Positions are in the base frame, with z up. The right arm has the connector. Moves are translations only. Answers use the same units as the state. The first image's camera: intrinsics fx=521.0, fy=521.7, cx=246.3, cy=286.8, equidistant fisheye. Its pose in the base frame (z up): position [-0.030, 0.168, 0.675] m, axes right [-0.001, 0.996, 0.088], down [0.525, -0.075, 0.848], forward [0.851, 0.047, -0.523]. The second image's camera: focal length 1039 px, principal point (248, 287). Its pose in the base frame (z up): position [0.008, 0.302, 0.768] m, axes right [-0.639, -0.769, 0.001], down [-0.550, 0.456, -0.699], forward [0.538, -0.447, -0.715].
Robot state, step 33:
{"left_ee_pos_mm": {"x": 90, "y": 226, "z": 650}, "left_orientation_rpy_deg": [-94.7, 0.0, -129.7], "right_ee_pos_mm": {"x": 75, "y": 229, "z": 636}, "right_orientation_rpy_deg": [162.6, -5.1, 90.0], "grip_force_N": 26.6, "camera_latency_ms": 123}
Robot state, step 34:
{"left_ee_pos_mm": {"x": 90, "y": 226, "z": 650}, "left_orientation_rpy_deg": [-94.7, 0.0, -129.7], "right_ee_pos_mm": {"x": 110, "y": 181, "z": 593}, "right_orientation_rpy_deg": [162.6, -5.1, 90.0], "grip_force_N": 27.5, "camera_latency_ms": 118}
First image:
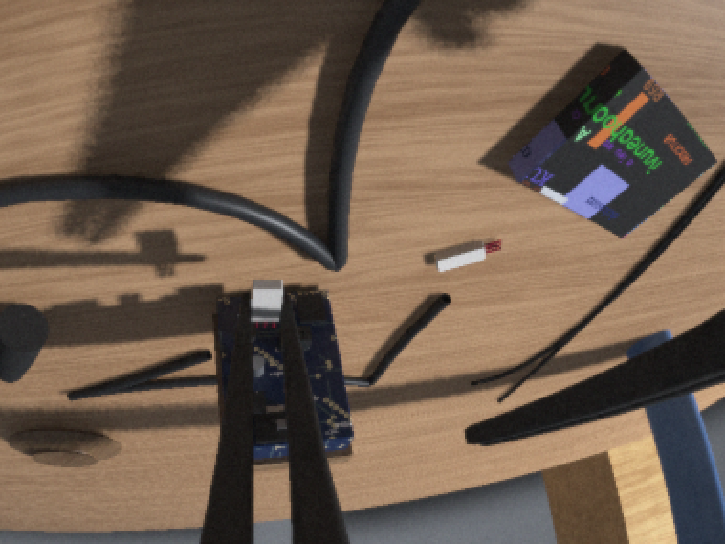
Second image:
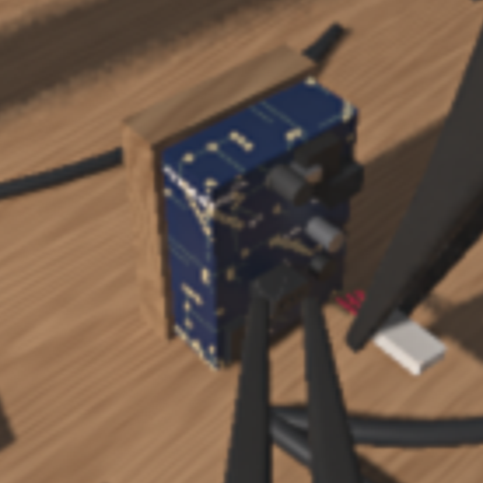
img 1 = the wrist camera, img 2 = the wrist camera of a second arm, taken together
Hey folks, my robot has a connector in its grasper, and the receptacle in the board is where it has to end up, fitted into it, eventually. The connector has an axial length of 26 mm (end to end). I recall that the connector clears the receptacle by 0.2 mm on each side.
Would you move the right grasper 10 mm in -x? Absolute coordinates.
{"x": 100, "y": 181, "z": 593}

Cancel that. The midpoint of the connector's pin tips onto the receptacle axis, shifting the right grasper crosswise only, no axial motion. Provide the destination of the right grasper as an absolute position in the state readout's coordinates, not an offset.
{"x": 110, "y": 192, "z": 593}

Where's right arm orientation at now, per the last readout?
[162.6, -5.1, 90.0]
